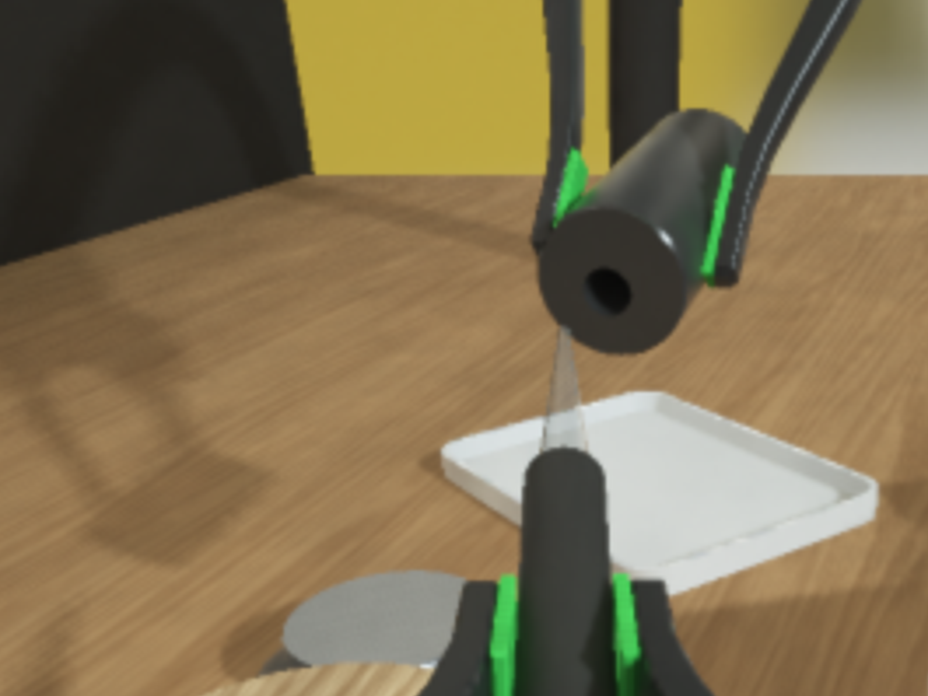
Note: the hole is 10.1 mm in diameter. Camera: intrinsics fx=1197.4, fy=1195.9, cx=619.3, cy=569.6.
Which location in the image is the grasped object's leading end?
(563, 331)
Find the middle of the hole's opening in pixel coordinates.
(607, 292)
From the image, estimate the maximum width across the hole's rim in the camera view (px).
52 px
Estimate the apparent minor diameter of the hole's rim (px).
45 px
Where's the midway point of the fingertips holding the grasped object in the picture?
(565, 606)
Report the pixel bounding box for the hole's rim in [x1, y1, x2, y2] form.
[583, 267, 631, 316]
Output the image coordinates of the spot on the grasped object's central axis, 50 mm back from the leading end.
(564, 487)
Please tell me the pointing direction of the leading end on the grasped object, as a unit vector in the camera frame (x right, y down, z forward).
[-0.04, -0.60, 0.80]
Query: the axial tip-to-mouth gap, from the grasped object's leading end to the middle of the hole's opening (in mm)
29.5 mm
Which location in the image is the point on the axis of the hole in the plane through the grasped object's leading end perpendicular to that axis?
(555, 355)
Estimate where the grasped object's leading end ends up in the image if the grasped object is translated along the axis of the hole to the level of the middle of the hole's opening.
(615, 269)
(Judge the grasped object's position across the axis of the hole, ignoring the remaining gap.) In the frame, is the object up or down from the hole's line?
It's up from the line in the frame.
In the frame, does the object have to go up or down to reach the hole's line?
It has to go down in the frame.
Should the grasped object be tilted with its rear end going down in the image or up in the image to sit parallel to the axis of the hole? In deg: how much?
Up, 1°
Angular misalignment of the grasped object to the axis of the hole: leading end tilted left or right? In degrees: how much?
Left, 20°
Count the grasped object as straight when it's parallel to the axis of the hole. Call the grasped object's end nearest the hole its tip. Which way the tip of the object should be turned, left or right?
It should be turned to the right.
